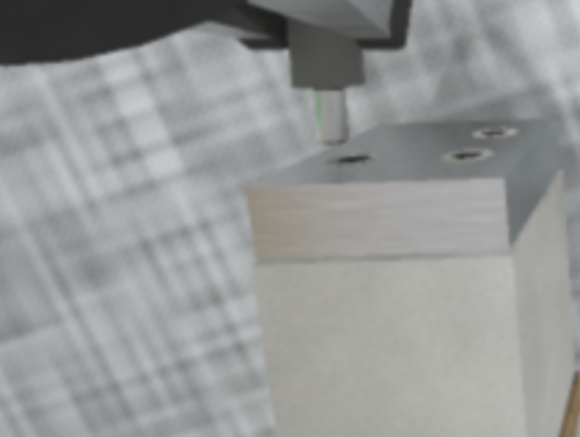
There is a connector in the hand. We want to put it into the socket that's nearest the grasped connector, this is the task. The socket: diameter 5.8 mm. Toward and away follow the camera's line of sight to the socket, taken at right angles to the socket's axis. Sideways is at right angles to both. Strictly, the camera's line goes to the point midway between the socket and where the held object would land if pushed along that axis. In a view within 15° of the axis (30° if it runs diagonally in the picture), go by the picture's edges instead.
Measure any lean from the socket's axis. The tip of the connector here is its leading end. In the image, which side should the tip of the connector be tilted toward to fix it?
Right

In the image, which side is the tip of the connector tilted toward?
Left

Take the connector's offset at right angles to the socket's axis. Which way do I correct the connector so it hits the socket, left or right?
right
